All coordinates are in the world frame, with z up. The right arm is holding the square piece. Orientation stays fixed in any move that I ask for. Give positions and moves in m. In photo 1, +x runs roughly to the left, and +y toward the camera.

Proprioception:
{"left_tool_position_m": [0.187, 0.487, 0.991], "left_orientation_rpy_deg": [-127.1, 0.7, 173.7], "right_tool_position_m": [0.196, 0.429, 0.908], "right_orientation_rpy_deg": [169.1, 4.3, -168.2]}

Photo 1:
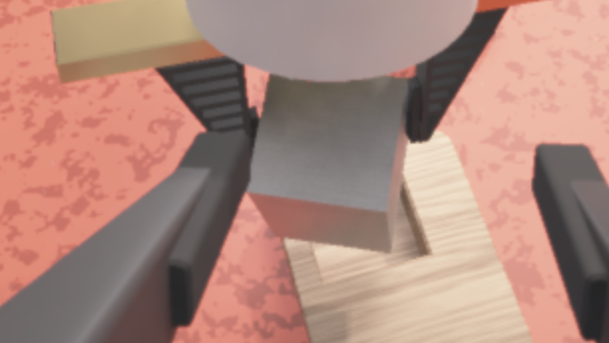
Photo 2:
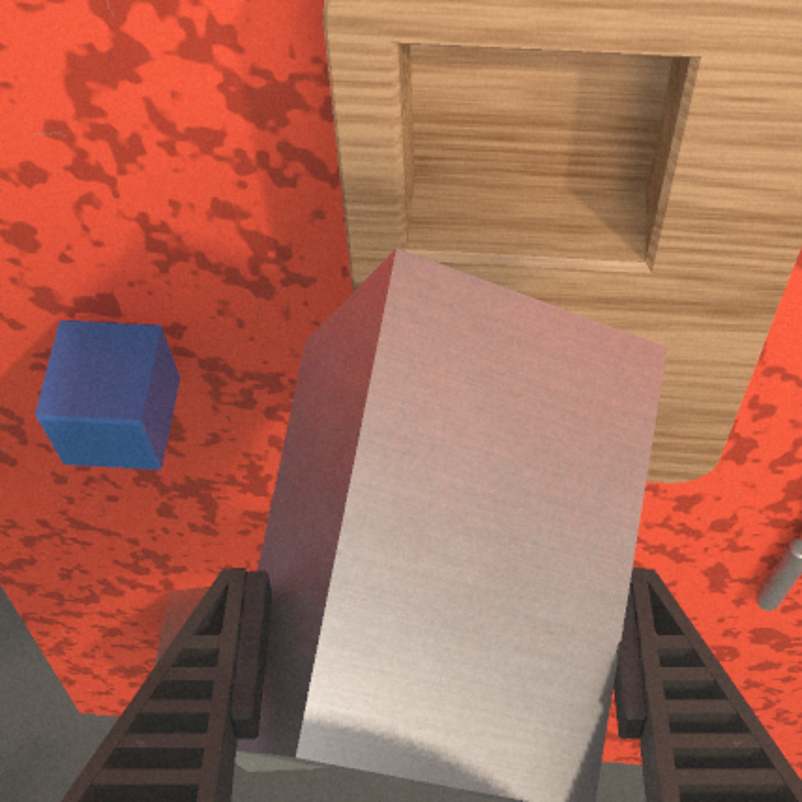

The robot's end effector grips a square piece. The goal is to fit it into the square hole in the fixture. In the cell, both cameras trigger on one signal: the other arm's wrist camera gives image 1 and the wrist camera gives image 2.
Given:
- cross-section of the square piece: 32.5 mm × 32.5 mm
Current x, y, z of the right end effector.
[0.196, 0.429, 0.908]
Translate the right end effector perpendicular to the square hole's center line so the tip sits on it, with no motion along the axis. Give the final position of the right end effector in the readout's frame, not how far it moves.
[0.191, 0.425, 0.908]
